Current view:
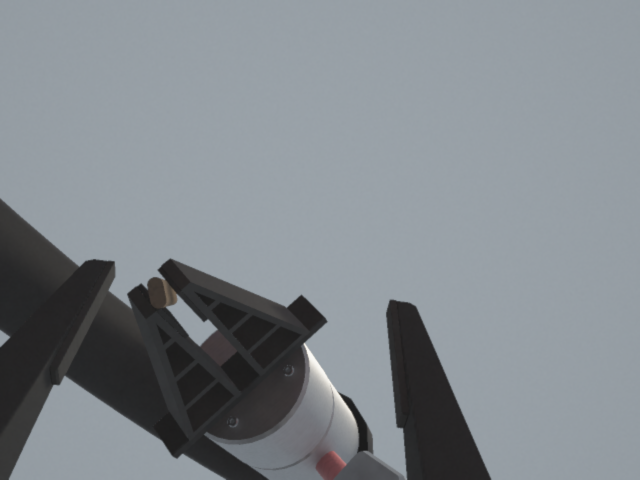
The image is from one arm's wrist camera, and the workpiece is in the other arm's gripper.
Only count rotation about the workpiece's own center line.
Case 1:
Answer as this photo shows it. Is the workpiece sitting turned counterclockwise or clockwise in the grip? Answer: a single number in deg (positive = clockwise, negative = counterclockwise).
28
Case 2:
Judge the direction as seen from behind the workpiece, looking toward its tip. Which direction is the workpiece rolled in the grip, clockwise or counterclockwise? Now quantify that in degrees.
counterclockwise, 28°
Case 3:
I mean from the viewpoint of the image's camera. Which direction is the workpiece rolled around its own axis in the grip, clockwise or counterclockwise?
clockwise
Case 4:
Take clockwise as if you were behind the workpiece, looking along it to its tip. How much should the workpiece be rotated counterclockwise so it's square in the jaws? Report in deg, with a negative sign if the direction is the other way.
-28
